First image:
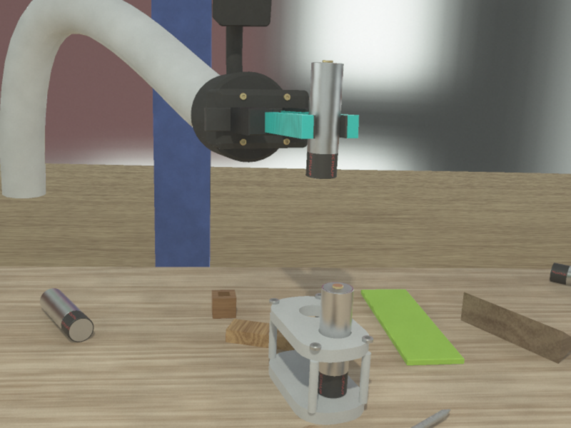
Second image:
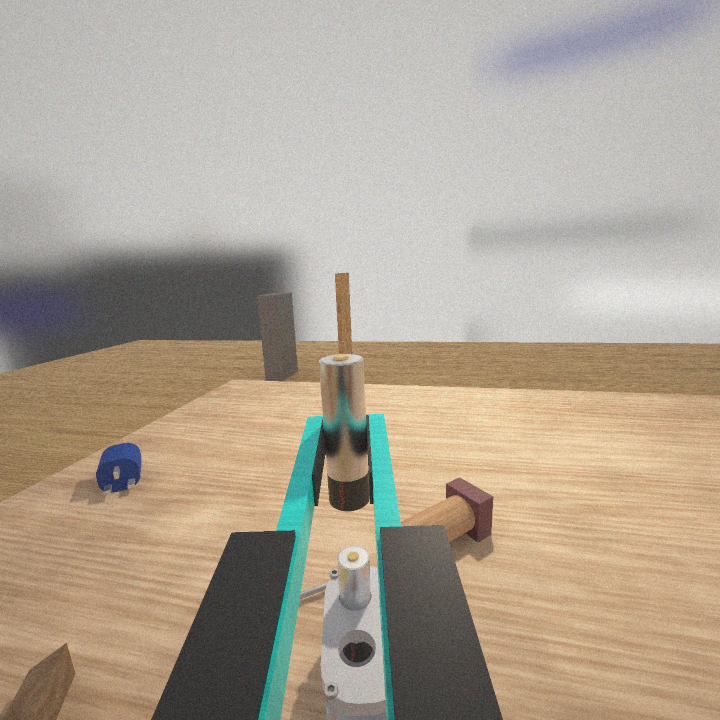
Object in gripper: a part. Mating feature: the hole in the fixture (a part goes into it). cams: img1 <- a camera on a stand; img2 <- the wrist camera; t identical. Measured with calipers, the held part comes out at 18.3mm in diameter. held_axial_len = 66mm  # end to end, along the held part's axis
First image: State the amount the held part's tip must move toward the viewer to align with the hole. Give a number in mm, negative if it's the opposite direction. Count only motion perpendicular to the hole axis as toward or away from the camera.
0.0
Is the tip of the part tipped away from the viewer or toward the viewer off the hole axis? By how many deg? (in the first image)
Toward, 1 degree
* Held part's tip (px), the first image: (321, 176)
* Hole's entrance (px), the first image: (314, 311)
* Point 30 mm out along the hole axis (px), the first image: (316, 265)
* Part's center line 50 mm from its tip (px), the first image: (326, 89)
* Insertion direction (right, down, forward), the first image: [-0.04, 0.97, 0.25]
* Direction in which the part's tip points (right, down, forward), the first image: [-0.04, 0.97, 0.24]
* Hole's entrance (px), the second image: (357, 647)
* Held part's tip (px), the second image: (349, 499)
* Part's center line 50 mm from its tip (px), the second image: (343, 393)
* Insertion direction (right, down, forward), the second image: [0.04, 0.97, 0.24]
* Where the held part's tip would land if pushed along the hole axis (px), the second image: (357, 647)
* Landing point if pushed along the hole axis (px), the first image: (314, 311)
